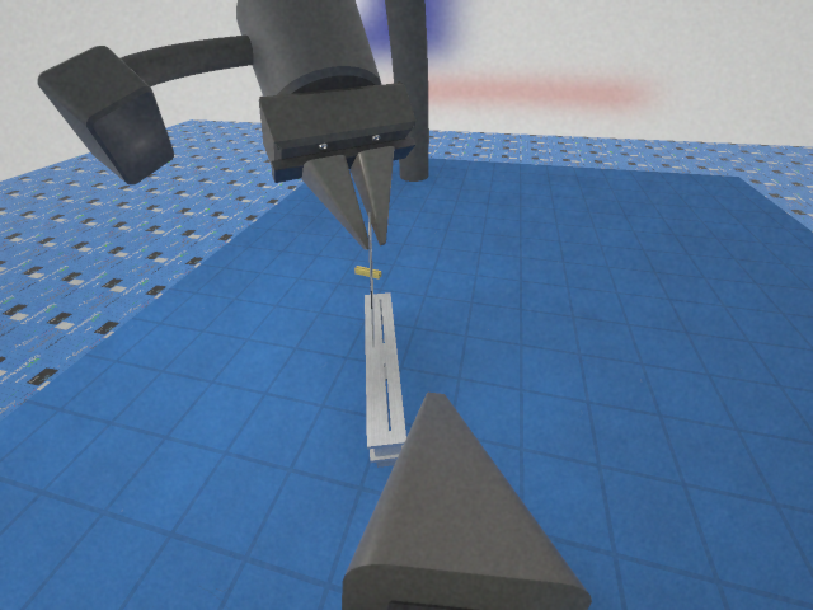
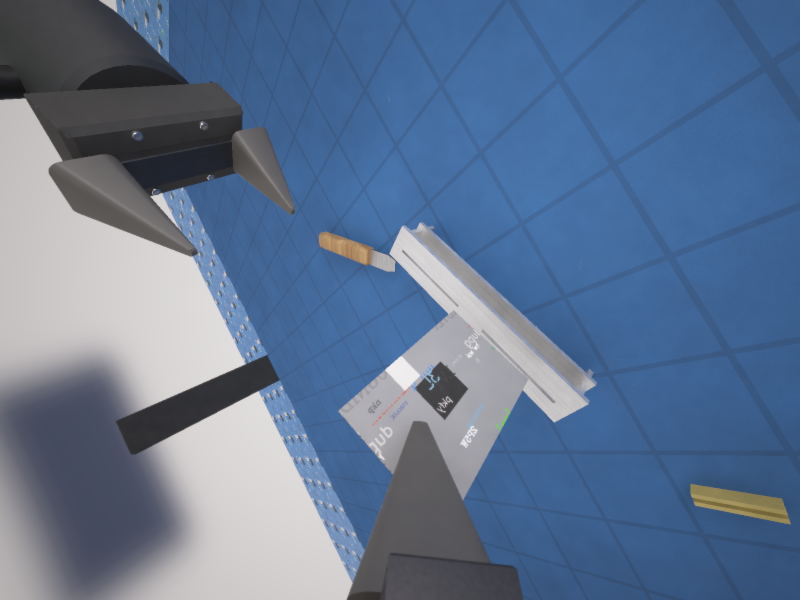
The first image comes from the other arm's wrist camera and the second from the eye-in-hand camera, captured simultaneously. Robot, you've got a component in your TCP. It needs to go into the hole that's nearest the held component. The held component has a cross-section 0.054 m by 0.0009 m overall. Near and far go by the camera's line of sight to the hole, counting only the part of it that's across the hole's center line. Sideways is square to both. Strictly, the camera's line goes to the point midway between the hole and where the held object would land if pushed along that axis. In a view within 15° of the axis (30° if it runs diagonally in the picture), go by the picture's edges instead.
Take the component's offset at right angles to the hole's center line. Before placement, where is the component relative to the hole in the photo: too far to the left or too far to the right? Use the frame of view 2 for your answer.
It's too far to the left.
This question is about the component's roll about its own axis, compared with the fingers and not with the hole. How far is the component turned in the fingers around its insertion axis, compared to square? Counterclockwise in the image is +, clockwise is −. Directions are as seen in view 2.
-23.3°
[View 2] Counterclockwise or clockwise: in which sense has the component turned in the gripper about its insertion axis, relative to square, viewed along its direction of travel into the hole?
Clockwise
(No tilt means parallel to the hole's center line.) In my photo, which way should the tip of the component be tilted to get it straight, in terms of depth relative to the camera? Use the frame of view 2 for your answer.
Away from the camera
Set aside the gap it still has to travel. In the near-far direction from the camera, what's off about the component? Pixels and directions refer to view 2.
It's too near the camera.
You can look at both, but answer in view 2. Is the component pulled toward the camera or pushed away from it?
pulled
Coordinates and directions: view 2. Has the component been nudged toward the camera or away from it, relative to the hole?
Toward it
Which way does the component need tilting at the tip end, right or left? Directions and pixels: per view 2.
Right
